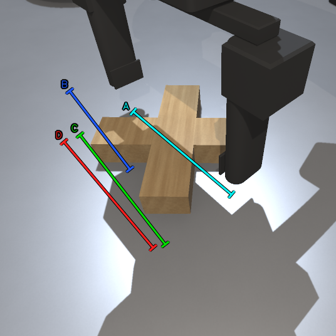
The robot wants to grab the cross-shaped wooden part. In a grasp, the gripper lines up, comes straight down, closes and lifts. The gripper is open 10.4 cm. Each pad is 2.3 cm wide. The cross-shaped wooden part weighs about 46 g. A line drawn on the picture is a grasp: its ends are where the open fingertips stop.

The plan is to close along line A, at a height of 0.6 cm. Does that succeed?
Yes
